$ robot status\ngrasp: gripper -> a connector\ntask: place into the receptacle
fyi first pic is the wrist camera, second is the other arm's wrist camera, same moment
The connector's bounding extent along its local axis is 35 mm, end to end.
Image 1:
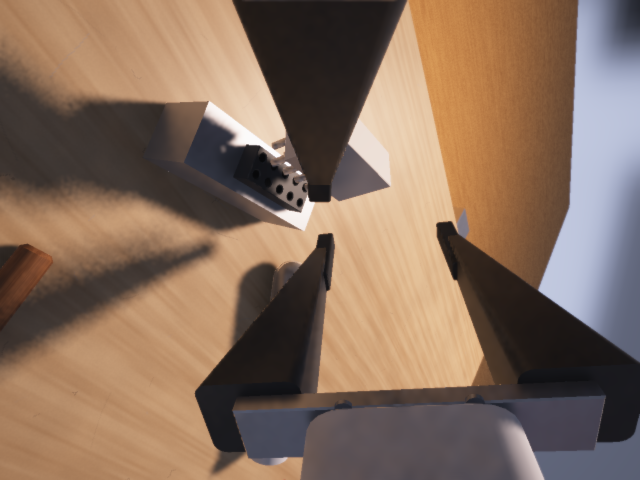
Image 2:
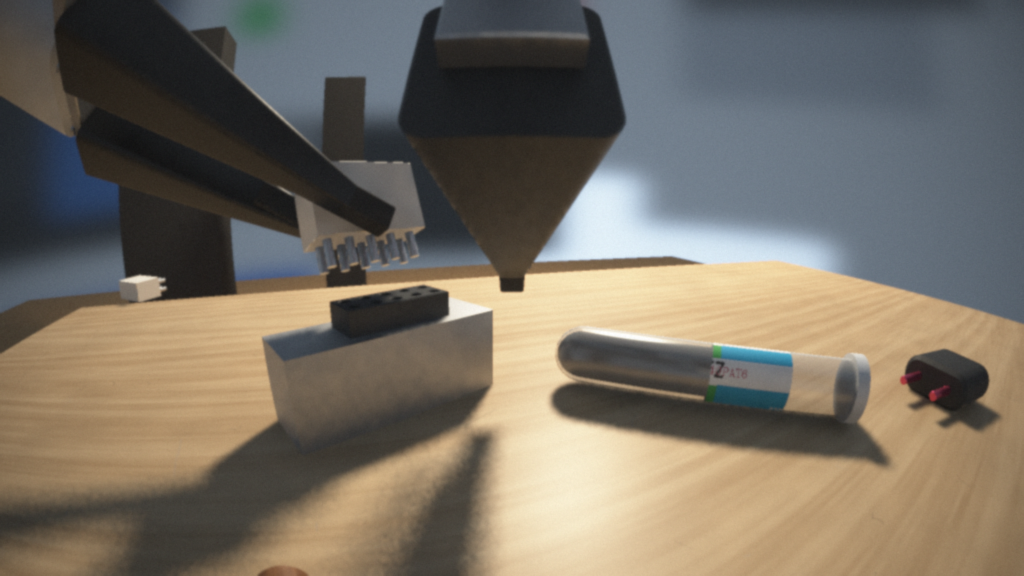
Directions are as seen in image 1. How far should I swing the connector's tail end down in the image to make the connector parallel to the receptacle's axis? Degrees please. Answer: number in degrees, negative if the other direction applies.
21.7

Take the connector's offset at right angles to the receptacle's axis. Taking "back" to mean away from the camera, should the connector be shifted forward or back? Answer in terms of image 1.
back

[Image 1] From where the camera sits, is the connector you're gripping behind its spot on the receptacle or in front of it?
In front

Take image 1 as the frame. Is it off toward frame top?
Yes

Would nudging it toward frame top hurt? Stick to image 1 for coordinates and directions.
Yes

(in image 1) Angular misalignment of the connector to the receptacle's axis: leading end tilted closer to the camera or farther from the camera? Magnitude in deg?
8.9 degrees closer

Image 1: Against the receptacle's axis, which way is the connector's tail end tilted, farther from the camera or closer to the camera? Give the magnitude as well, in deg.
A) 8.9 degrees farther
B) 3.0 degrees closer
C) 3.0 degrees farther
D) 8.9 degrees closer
A
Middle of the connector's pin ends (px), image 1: (296, 171)
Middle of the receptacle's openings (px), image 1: (282, 181)
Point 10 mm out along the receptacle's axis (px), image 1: (298, 183)
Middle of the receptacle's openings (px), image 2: (390, 295)
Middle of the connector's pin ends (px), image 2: (370, 264)
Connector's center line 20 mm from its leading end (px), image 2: (359, 210)
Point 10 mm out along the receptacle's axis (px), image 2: (388, 267)
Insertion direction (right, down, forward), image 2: [-0.01, 0.98, 0.22]
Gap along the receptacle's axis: 0.0112 m
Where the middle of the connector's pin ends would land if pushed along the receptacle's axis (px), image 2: (372, 296)
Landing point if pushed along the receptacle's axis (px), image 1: (278, 169)

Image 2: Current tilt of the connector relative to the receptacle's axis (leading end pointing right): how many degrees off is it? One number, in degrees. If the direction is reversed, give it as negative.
10.5

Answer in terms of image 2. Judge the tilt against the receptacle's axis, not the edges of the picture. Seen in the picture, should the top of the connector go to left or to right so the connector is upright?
right
